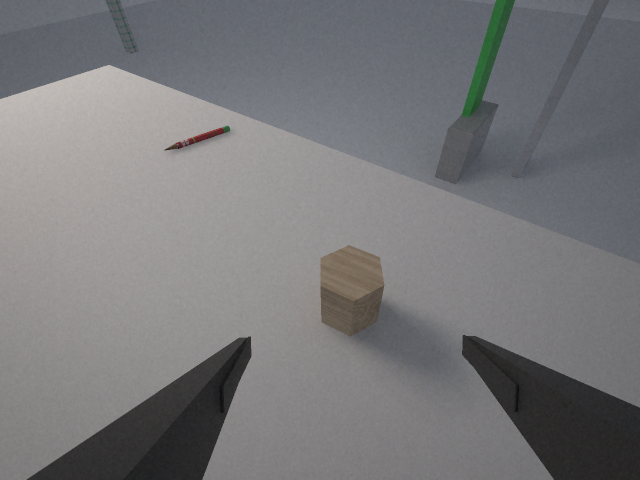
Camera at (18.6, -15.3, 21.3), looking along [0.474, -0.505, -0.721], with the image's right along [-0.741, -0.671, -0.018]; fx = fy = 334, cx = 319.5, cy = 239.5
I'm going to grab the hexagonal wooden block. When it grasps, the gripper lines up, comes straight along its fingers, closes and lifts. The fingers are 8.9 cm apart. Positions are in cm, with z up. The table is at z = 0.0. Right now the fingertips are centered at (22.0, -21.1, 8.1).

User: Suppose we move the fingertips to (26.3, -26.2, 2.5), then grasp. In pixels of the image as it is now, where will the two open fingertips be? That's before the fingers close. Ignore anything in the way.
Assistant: (281, 292) and (412, 291)

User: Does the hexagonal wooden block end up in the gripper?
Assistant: Yes.
